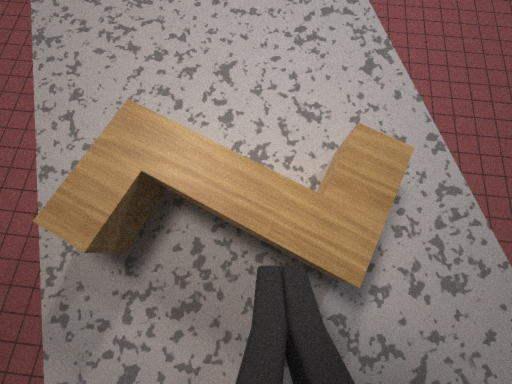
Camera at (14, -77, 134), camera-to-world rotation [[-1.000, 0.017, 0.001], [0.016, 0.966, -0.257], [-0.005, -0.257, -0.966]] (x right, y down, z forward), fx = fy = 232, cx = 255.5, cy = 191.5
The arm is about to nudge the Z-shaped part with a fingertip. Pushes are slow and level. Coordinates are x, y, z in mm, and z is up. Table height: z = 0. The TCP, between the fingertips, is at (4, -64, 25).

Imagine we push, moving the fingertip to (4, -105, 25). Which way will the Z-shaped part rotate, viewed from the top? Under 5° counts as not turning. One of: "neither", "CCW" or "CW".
CCW

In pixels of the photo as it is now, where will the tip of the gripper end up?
(277, 192)

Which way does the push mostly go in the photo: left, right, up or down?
up

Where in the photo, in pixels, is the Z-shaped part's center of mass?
(234, 191)

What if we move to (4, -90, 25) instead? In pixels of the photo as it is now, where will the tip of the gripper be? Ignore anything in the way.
(277, 225)

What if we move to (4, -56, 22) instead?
(280, 303)
